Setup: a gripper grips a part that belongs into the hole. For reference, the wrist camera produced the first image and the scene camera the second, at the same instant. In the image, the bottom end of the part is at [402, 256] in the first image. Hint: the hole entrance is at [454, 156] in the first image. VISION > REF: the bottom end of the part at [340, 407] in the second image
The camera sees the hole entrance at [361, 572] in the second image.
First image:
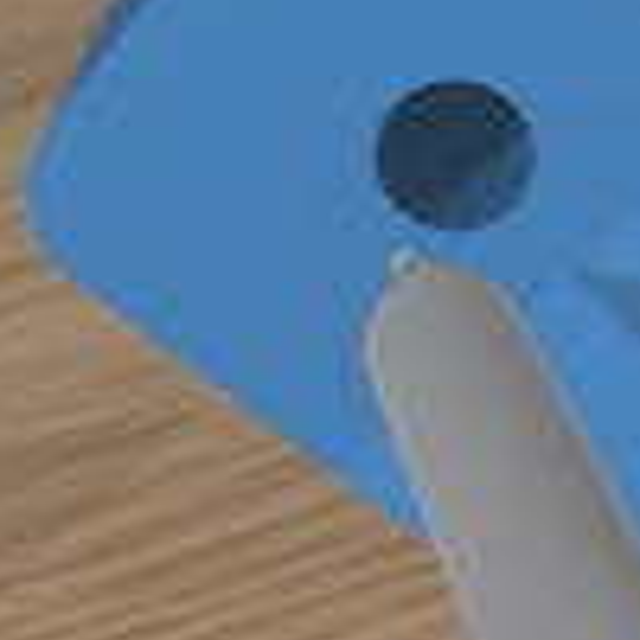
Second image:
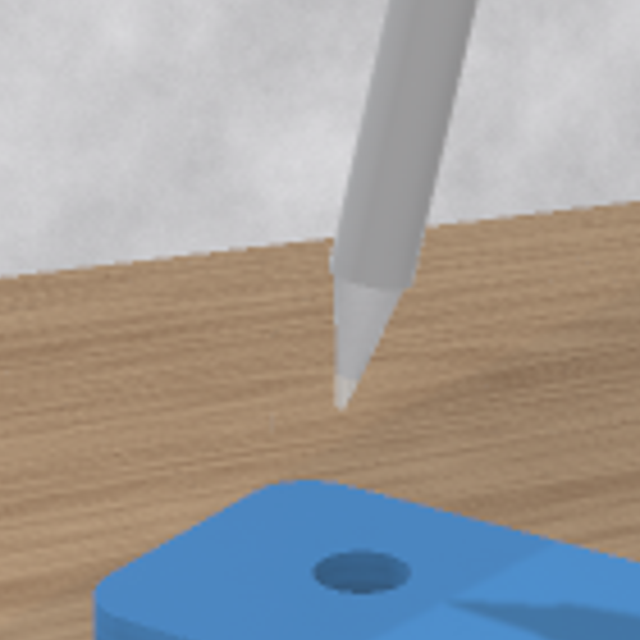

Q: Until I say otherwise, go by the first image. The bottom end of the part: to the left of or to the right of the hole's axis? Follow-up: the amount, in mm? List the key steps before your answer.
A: Leading end at [402, 256], hole at [454, 156]
Gap along the axis ≈ 23.3 mm
Pushed straight in, it lands at [415, 157]
Its miss has a component of 39.3 px left
Scale that way ≈ 12.44 px/mm
Offset = 39.3 / 12.44 = 3.2 mm
Final answer: left, 3.2 mm

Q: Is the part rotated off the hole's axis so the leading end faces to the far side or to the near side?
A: far side

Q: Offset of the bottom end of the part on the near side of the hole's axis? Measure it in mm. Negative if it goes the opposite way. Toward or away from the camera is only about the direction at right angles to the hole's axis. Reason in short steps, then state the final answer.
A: The first image: leading end at [402, 256], hole at [454, 156]
The second image: leading end at [340, 407], hole at [361, 572]
Let g be the gap along the axis, d the offset away from the first image's camera, and s the offset to the right in the first image
s ≈ -3.2 mm
In the first image it looks 7.6 mm out along the axis: 0.31 g + 0.95 d + 0.02 s = 7.6
In the second image it looks 20.9 mm out along the axis: 0.91 g - 0.43 d + 0.01 s = 20.9
Solving: g = 23.2 mm, d = 0.5 mm
Final answer: -0.5

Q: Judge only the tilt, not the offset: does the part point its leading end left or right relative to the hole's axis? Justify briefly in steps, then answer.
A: Leading end at [402, 256]
50 mm back along its center line: [535, 540]
If it were straight, that would be at [365, 556]
The difference has a component of 167.0 px right
At about 17.4 px/mm, that's 167.0 / 17.4 = 9.6 mm
Its tail end leans asin(9.6 / 50) = 11° that way, so its leading end points left
Final answer: left
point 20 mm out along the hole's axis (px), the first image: [447, 240]
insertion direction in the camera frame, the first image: [0.00, -0.30, 0.95]
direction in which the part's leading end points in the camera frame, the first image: [-0.19, -0.29, 0.94]
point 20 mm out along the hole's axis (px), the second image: [364, 430]
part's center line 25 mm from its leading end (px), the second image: [382, 223]
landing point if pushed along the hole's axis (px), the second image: [337, 573]
